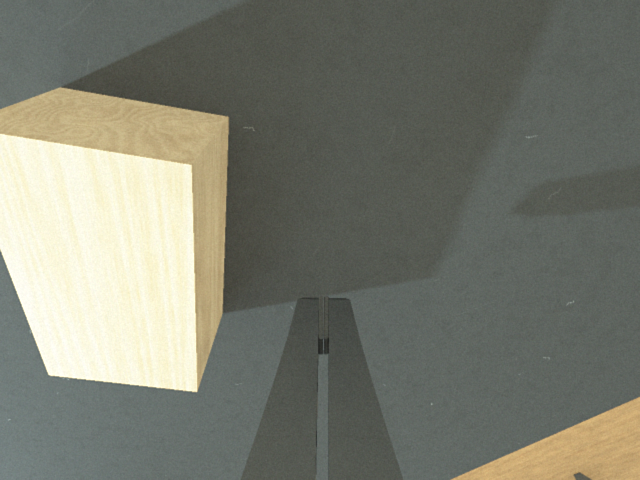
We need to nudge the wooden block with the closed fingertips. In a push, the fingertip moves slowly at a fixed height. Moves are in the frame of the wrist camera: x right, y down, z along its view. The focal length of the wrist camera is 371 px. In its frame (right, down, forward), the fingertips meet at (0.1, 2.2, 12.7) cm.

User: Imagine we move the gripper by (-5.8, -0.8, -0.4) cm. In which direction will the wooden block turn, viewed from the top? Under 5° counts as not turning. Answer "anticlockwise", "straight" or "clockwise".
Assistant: straight
